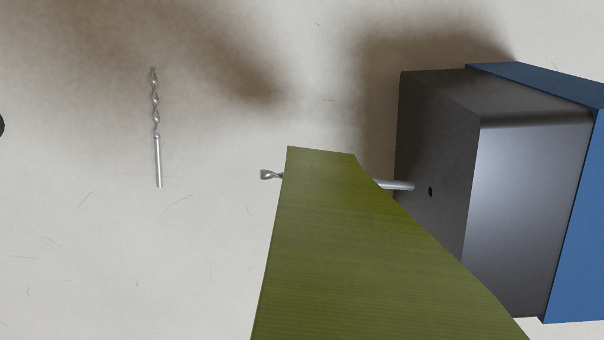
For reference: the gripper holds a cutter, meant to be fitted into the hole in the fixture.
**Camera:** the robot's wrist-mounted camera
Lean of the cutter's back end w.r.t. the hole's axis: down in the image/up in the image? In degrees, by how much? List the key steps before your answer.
Leading end at (412,185)
50 mm back along its center line: (277,175)
If it were straight, that would be at (271,193)
The difference has a component of 16.3 px up in the image
At about 3.01 px/mm, that's 16.3 / 3.01 = 5.4 mm
Its back end leans asin(5.4 / 50) = 6° that way, so its leading end points down in the image
=> Up, 6 deg
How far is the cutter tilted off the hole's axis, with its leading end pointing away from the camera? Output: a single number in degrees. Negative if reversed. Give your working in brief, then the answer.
If it were straight, the cutter would be seen about 73° from end-on
It's seen about 55° from end-on
Its back end leans 73 - 55 = 18° closer to the camera, so its leading end points farther from the camera
=> 18
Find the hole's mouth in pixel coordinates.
(430,191)
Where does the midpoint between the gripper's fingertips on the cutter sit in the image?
(316,175)
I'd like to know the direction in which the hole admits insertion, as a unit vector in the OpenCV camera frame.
[1.00, -0.05, 0.03]
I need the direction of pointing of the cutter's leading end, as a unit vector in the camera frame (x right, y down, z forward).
[0.94, 0.08, 0.33]
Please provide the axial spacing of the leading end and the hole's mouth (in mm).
6.6 mm
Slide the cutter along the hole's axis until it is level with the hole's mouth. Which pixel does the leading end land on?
(431,184)
